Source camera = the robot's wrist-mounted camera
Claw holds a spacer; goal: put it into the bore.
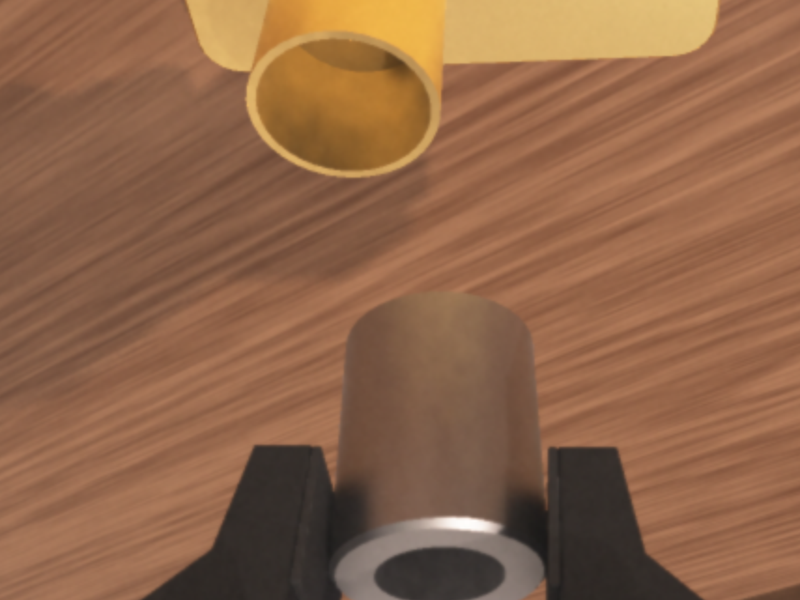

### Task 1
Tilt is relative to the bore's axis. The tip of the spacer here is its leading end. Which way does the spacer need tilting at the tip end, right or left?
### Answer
Right

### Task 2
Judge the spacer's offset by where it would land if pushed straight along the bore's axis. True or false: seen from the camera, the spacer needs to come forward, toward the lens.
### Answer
True

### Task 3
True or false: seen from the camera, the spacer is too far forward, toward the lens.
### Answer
False

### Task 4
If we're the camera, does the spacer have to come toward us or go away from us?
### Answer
toward us

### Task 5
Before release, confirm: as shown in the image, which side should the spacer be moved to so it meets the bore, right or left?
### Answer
Left

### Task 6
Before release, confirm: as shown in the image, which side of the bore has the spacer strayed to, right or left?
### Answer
Right

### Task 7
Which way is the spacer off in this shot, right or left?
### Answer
It's off to the right.
